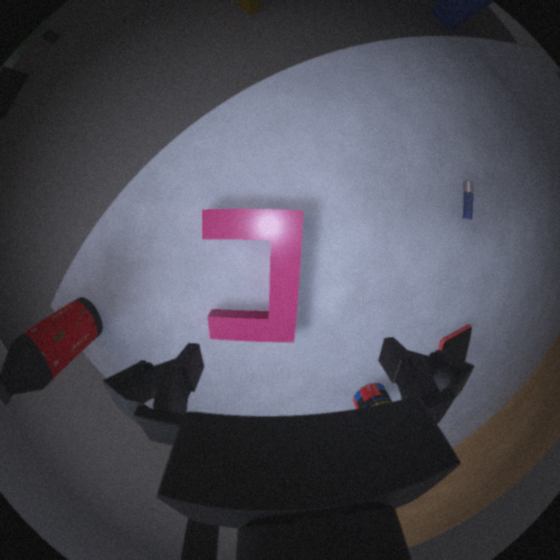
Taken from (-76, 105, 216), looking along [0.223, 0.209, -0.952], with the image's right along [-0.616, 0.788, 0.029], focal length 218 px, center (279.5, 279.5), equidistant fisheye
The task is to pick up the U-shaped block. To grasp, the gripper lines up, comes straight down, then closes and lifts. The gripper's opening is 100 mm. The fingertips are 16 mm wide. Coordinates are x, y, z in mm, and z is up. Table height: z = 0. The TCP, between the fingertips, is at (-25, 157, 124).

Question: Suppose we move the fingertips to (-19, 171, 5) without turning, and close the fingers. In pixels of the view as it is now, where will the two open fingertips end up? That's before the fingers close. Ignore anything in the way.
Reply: (243, 296) and (337, 294)

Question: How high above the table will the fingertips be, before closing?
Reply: 5 mm

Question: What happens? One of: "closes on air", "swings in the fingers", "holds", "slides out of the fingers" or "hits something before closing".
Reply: holds
